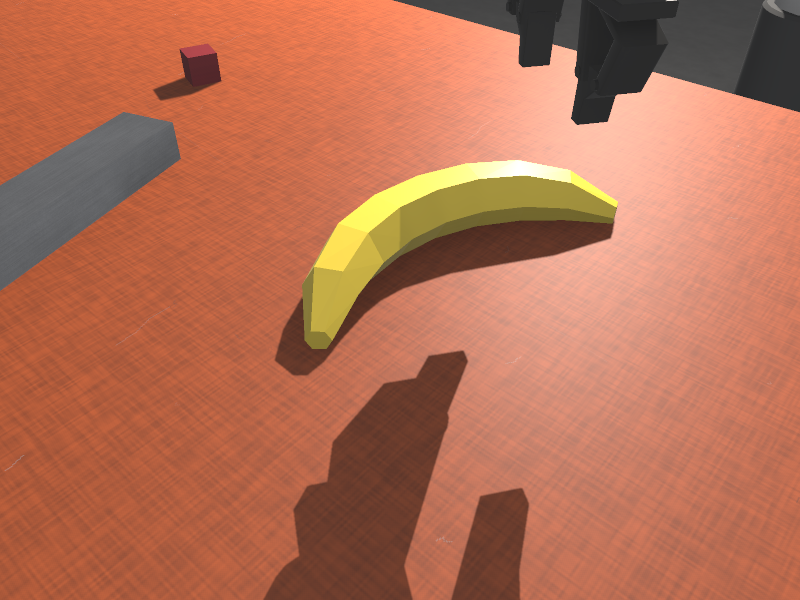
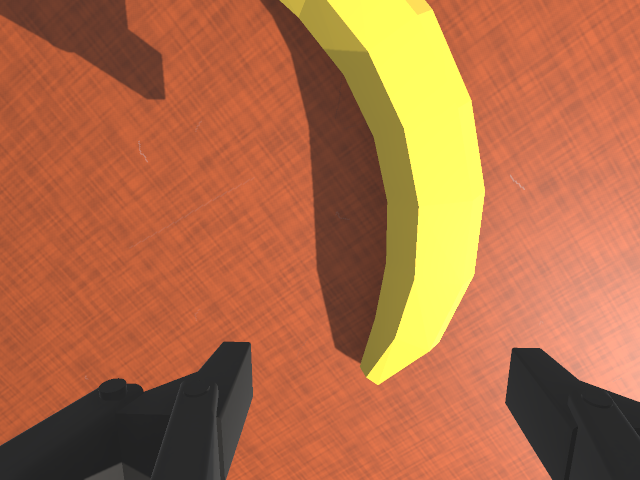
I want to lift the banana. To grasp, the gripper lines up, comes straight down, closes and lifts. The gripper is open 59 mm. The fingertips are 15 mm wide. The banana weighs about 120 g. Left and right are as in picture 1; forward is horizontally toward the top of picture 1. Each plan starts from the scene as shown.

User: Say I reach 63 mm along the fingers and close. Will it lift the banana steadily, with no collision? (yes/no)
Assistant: no

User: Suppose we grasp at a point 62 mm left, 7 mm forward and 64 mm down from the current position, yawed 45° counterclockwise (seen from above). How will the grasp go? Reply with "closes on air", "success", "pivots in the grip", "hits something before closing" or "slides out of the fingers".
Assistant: slides out of the fingers

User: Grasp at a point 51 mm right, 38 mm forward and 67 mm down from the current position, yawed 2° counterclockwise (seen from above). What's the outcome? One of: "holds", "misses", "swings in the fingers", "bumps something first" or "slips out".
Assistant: misses

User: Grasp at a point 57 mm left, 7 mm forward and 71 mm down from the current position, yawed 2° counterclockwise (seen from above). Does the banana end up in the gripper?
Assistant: Yes.

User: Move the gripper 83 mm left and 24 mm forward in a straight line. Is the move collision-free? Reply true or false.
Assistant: true

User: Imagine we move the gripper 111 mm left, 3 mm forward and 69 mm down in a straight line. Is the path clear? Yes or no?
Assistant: No
